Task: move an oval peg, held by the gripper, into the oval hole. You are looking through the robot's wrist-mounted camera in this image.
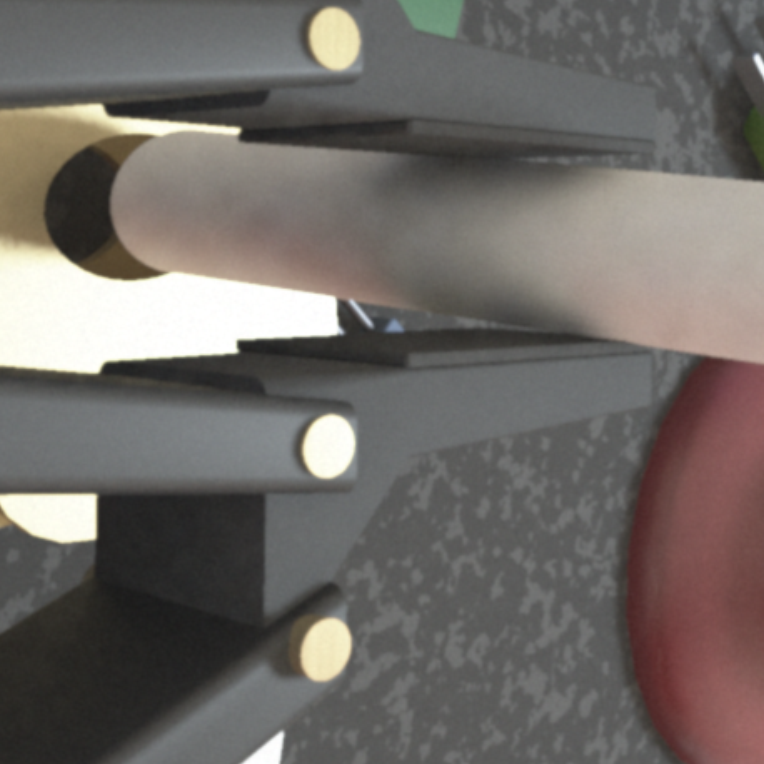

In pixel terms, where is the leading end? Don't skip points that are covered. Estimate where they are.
(182, 200)

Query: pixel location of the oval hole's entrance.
(139, 207)

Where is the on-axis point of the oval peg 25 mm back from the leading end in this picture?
(355, 222)

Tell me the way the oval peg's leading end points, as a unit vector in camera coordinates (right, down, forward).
[-0.88, -0.11, 0.46]

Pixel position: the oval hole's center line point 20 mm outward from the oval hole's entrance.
(245, 210)

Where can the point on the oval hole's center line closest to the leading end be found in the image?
(183, 208)

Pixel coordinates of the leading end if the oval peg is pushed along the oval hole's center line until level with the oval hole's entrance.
(138, 199)

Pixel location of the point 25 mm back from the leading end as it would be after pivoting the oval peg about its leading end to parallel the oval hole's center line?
(326, 204)

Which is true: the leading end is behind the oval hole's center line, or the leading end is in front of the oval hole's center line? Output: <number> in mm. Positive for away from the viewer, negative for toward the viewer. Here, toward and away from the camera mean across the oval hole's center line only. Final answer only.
-0.2

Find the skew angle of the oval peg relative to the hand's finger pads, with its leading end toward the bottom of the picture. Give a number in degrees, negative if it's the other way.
-5

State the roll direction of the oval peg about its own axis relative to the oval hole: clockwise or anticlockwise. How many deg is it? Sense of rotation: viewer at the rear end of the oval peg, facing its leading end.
6° clockwise

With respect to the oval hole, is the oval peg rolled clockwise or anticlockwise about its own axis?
clockwise

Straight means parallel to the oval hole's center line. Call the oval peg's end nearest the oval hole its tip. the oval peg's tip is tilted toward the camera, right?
yes

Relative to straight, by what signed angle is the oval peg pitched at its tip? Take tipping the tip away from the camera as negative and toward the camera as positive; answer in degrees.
+10°

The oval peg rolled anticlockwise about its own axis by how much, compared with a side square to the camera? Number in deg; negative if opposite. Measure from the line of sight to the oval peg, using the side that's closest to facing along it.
+4

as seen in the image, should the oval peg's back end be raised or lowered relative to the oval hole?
it should be raised.

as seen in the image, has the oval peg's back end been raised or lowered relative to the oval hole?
it's been lowered.

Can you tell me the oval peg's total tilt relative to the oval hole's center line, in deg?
11
